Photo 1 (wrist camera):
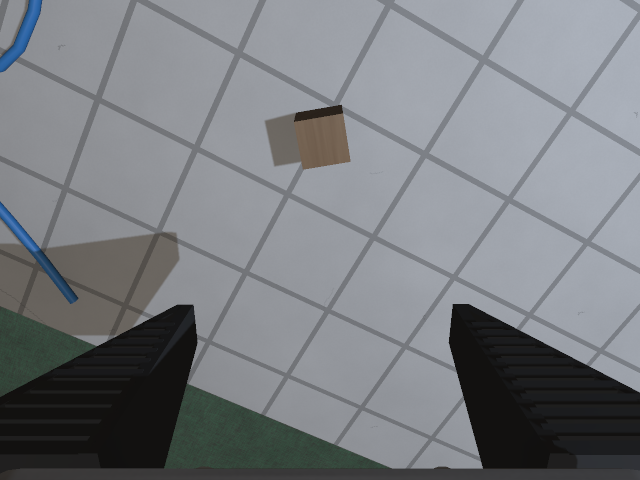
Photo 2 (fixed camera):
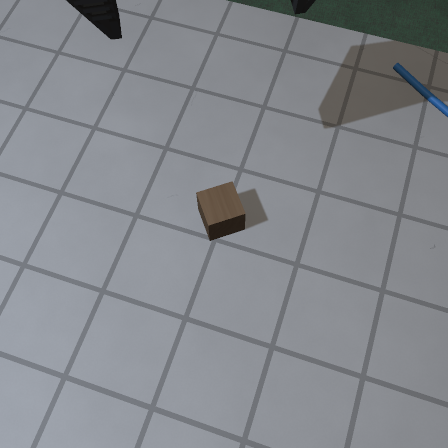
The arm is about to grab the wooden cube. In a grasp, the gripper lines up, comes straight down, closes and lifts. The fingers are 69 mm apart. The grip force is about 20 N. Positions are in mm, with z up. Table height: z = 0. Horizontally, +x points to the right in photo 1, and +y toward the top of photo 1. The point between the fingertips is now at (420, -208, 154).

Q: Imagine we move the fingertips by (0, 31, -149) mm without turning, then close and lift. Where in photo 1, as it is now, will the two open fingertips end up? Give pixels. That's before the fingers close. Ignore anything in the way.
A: (254, 108) and (393, 108)

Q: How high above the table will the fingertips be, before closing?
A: 5 mm

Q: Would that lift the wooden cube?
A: Yes.
